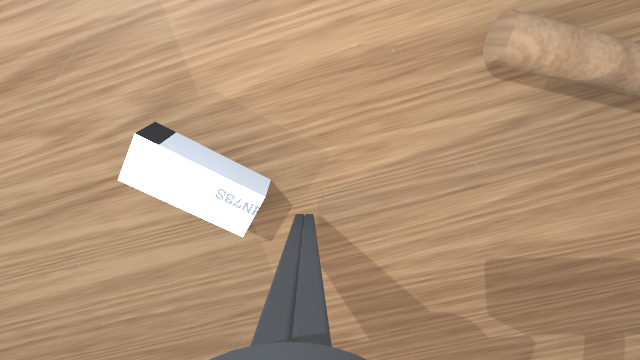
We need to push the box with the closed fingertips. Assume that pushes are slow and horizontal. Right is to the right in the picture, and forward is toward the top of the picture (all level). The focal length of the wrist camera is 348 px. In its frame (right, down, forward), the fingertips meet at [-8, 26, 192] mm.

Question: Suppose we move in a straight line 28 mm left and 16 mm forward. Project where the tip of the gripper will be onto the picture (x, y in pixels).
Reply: [253, 202]

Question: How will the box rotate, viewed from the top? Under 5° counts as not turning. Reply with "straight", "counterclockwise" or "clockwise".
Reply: straight

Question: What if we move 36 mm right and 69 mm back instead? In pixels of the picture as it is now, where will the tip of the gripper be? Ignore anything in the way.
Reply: [363, 322]

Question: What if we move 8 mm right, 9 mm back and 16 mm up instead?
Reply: [320, 257]

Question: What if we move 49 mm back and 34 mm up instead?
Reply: [304, 343]
